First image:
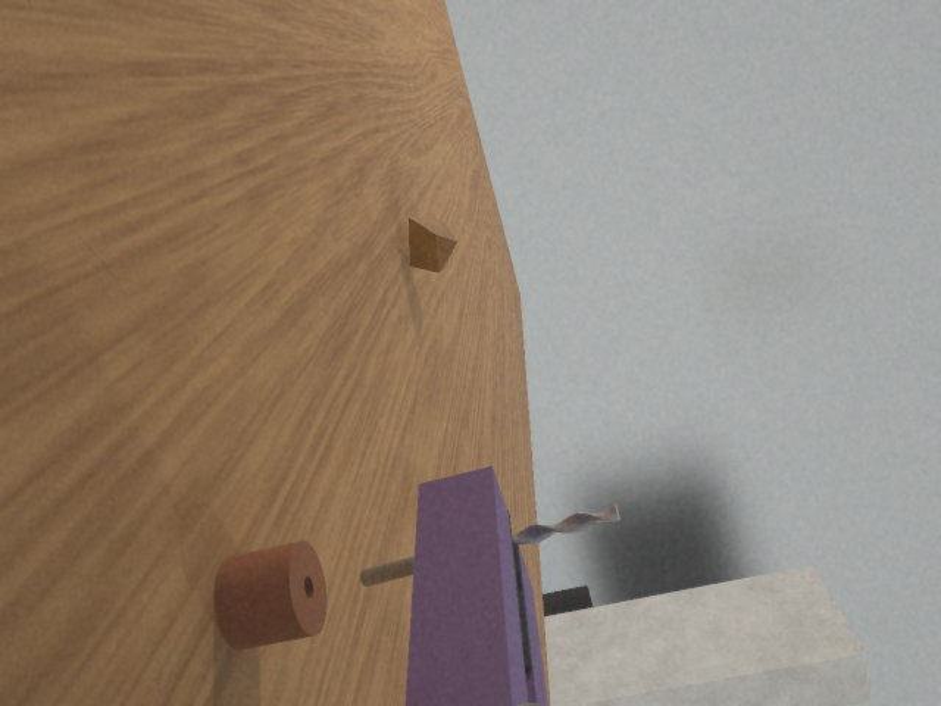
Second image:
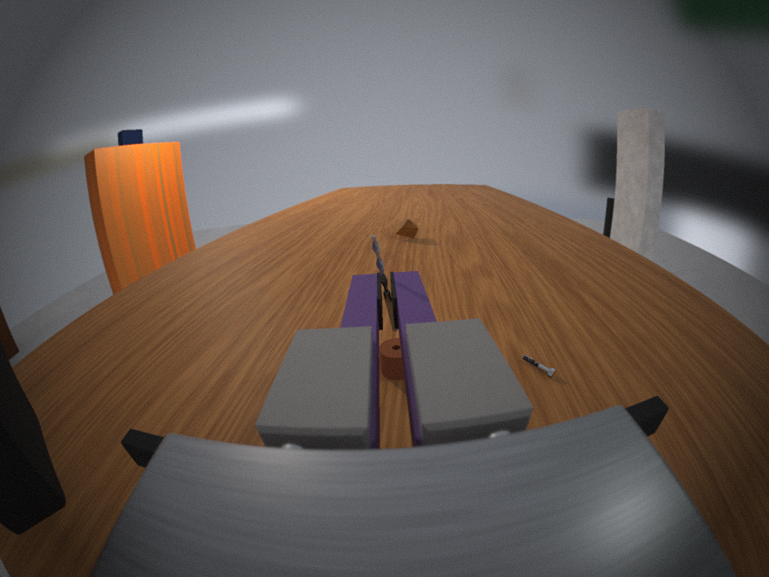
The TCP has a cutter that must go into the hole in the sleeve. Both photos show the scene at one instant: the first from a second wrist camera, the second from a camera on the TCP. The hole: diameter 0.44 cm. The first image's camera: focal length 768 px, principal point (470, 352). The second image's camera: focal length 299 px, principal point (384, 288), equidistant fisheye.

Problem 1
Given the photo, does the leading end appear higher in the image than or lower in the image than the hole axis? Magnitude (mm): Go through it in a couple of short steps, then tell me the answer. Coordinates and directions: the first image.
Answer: Leading end at (363, 578), hole at (309, 587)
Gap along the axis ≈ 11.3 mm
Pushed straight in, it lands at (308, 589)
Its miss has a component of 2.2 px toward the bottom of the picture
Scale that way ≈ 5.33 px/mm
Offset = 2.2 / 5.33 = 0.4 mm
Answer: 0.4 mm lower
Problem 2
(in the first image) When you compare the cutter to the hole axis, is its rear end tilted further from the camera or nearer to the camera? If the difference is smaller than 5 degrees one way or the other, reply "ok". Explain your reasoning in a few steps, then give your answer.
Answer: If it were straight, the cutter would be seen about 72° from end-on
It's seen about 61° from end-on
Its rear end leans 72 - 61 = 11° nearer to the camera, so its leading end points further from the camera
Answer: Nearer
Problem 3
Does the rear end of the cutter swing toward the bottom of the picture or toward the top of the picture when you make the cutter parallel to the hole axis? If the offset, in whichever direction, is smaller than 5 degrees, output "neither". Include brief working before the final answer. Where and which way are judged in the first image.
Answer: Leading end at (363, 578)
50 mm back along its center line: (613, 513)
If it were straight, that would be at (621, 525)
The difference has a component of 13.0 px toward the top of the picture
At about 5.79 px/mm, that's 13.0 / 5.79 = 2.2 mm
Its rear end leans asin(2.2 / 50) = 3° that way, so its leading end points toward the bottom of the picture
Answer: neither
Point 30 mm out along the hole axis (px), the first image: (457, 556)
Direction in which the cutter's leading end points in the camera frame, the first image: [-0.91, 0.31, 0.29]
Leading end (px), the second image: (395, 329)
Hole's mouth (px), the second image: (396, 347)
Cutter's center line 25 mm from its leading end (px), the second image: (385, 287)
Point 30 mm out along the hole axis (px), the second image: (394, 295)
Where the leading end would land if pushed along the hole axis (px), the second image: (396, 348)
